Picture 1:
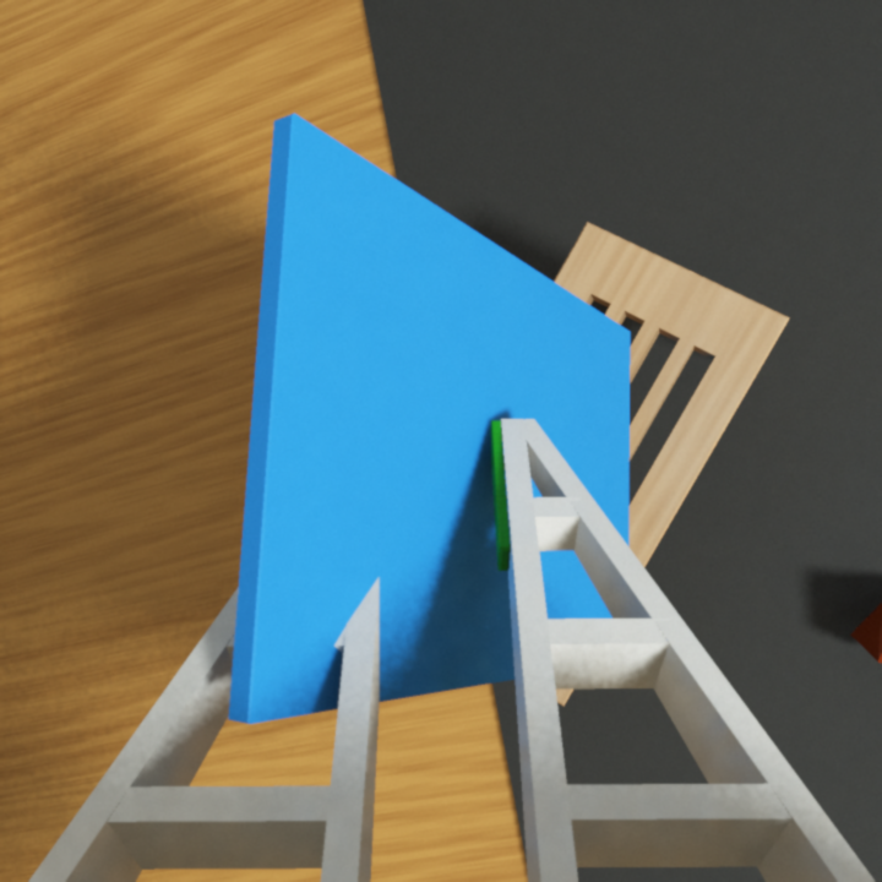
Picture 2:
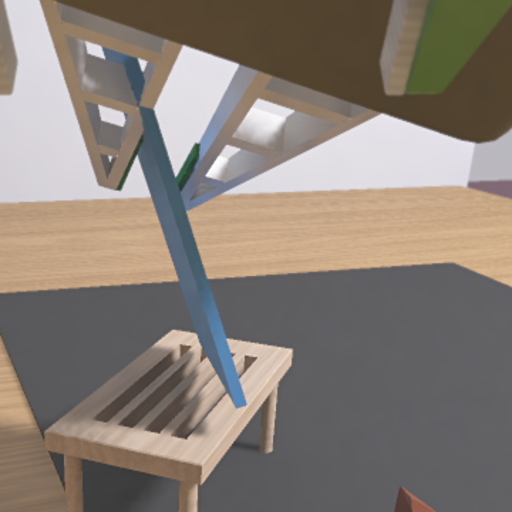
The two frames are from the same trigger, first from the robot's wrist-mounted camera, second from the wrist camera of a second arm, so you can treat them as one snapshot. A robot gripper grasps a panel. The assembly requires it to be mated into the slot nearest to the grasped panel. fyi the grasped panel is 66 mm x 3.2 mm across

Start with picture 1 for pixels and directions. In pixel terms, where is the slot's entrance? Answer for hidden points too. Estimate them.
(623, 492)

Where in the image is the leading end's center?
(621, 491)

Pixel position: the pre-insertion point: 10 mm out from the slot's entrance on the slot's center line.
(620, 492)

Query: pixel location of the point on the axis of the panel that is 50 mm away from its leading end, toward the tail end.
(494, 459)

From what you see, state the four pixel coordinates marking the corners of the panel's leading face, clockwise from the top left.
(615, 333), (630, 331), (628, 660), (612, 658)

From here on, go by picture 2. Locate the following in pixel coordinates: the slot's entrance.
(219, 392)

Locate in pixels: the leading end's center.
(220, 370)

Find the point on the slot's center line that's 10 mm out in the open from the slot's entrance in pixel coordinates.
(220, 362)

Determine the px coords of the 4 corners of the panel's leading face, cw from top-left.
(199, 343), (208, 340), (247, 405), (236, 409)

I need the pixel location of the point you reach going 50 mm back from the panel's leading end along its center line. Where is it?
(169, 212)

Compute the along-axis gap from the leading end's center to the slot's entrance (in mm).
7.1 mm

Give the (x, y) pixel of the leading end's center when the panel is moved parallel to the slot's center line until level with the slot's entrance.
(219, 391)

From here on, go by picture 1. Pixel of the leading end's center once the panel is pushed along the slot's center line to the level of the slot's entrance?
(624, 491)

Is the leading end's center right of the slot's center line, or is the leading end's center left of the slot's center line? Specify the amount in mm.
right, 0.2 mm

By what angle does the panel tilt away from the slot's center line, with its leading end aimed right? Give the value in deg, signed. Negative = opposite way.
19

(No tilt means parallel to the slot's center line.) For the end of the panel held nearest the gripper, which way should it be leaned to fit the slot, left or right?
right

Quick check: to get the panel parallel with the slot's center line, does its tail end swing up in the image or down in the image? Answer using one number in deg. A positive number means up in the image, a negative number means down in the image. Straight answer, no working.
-5

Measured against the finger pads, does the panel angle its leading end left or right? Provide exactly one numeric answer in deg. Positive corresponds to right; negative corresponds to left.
34

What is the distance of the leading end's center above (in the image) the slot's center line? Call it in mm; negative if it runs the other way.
0.2

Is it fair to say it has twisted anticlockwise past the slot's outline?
Yes

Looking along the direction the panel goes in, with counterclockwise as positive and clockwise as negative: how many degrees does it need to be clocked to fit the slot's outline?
-30°
